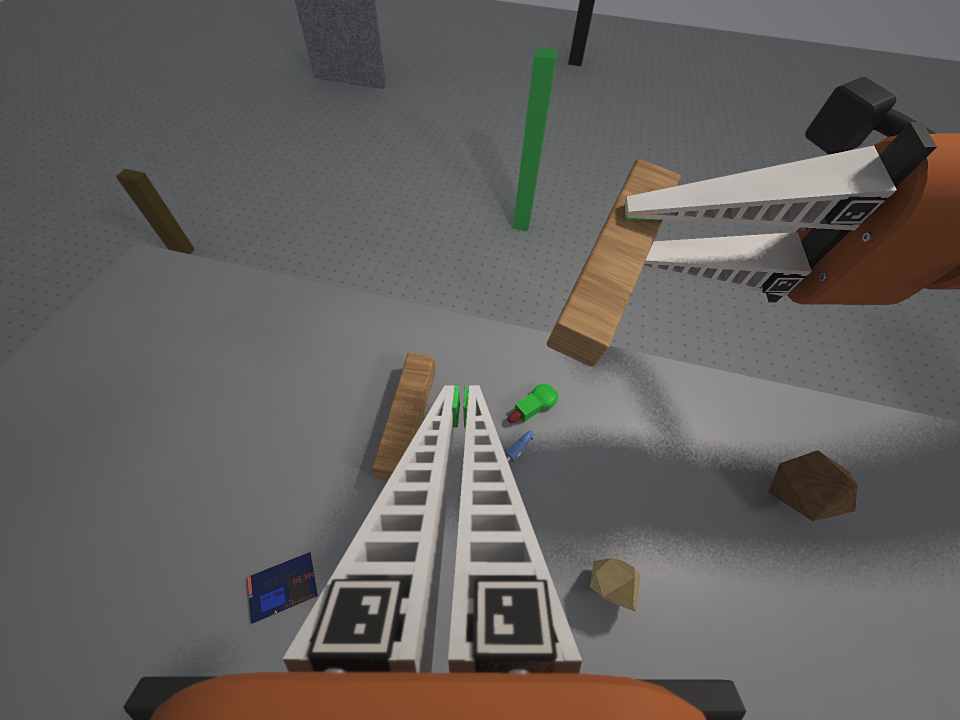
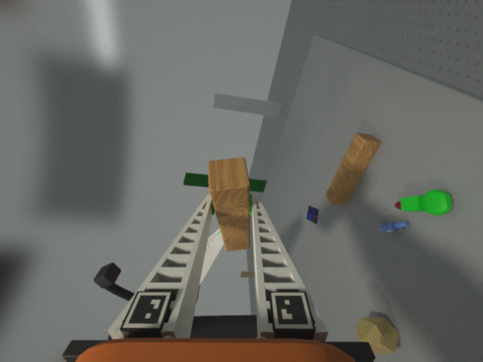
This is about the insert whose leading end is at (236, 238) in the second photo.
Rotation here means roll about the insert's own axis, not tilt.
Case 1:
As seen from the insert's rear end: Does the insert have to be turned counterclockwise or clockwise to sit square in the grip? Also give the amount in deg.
Clockwise, 7°

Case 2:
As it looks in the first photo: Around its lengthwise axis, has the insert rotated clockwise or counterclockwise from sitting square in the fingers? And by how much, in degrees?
Clockwise, 7°

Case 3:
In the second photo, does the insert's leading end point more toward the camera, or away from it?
Away

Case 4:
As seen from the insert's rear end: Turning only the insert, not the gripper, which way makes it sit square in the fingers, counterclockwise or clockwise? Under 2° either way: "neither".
Clockwise

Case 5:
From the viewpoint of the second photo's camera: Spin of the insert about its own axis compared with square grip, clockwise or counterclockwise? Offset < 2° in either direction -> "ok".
Counterclockwise
